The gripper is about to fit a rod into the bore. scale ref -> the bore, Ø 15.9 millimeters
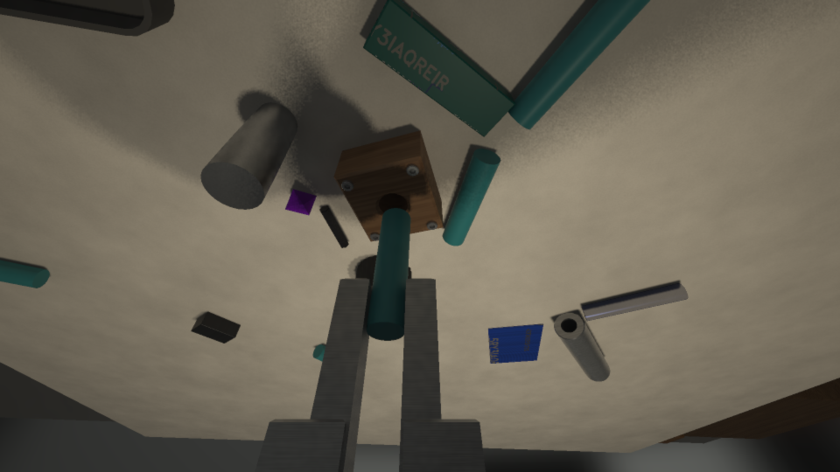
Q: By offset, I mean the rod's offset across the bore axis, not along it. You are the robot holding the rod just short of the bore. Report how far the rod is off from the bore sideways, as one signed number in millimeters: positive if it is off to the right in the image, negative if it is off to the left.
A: +2 mm
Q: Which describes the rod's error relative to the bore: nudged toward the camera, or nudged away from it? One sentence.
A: It's nudged away from the camera.
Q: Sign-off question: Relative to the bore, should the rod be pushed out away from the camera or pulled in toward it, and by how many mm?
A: In toward the camera, 1 mm
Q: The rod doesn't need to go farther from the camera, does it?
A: No, it doesn't.
